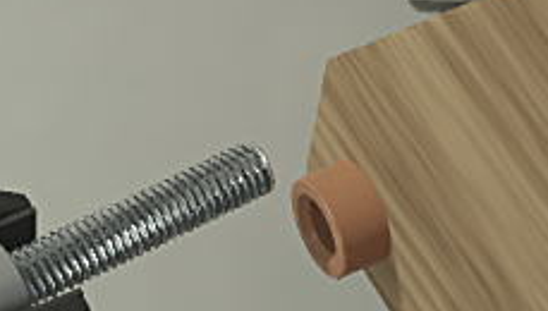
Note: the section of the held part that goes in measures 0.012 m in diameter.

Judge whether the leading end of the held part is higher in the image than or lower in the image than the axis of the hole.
Higher
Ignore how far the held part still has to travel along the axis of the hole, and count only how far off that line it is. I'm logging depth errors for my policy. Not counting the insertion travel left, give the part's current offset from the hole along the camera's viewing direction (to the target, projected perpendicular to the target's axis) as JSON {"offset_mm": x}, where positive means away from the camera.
{"offset_mm": -6.4}
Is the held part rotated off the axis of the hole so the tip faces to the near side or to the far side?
Far side
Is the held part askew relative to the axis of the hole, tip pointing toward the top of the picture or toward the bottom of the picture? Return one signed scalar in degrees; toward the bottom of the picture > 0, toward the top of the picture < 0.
-3
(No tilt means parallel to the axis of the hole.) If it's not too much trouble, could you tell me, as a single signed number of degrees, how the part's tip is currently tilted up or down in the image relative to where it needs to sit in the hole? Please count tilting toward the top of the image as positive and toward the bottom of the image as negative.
+3°
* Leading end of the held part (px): [259, 166]
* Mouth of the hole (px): [316, 230]
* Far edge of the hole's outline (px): [307, 233]
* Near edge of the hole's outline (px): [326, 226]
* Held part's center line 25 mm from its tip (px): [152, 217]
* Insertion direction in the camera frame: [0.86, -0.36, 0.36]
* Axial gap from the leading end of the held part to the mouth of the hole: 8.2 mm
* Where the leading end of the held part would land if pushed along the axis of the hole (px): [295, 151]
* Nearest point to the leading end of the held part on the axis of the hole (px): [281, 245]
